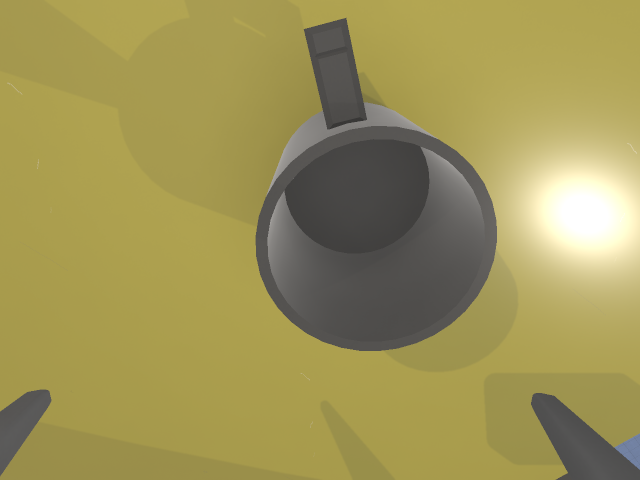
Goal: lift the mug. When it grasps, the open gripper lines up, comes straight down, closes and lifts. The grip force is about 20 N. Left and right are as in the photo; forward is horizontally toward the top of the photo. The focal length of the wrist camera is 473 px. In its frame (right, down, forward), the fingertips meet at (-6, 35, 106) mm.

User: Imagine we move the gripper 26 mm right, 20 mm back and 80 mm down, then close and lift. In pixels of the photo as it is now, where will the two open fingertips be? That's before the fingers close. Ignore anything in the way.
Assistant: (233, 302) and (503, 304)

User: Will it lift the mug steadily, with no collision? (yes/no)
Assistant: no
